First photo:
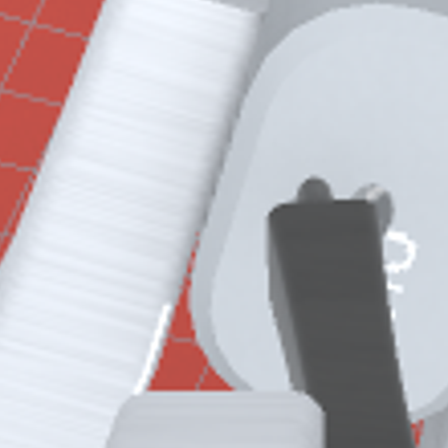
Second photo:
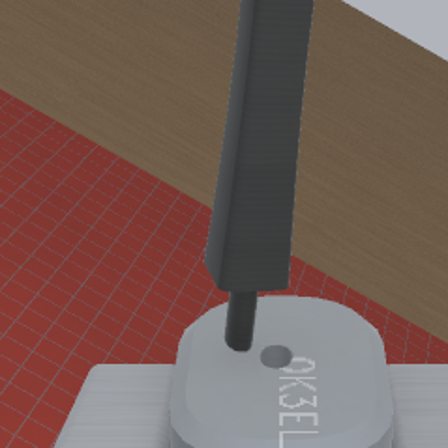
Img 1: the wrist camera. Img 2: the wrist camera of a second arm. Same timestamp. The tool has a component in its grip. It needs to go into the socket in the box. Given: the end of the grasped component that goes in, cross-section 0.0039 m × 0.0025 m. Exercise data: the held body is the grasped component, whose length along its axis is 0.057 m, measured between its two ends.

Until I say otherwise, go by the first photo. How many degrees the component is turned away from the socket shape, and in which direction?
17° counterclockwise
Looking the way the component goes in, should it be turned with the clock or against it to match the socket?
With it
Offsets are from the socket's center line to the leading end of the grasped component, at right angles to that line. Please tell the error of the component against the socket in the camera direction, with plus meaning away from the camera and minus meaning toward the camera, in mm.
-1 mm
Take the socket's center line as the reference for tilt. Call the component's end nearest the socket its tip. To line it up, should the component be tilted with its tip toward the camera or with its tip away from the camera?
Tilt it 2° with its tip away from the camera.
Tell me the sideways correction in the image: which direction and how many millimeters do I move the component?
Right, 3 mm
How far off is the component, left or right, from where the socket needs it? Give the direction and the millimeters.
3 mm left
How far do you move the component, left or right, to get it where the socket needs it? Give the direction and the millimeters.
3 mm right
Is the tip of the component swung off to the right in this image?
No.
